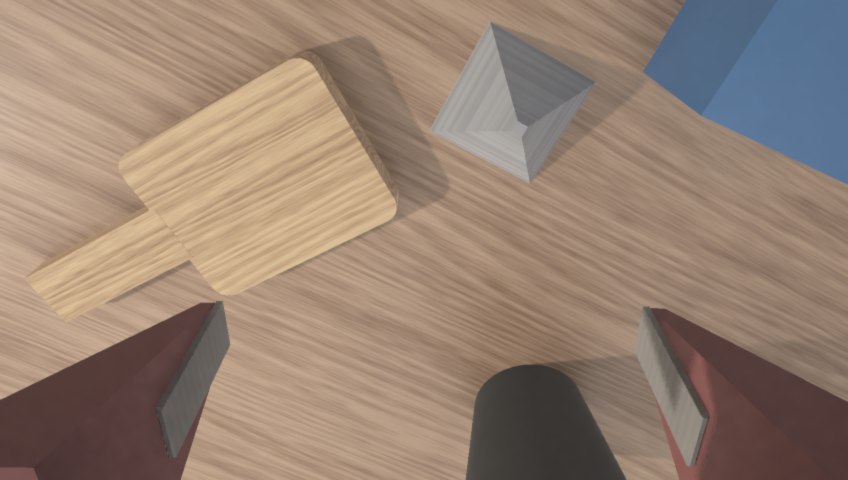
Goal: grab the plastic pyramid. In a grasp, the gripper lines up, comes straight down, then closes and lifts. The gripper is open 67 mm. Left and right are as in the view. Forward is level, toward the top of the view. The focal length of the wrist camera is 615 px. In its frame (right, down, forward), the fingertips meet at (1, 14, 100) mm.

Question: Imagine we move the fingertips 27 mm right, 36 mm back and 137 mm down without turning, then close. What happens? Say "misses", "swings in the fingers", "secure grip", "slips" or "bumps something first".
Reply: misses

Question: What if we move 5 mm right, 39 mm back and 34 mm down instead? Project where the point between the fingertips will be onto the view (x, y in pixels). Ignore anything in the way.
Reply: (451, 373)

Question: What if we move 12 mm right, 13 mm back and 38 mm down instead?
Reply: (485, 276)
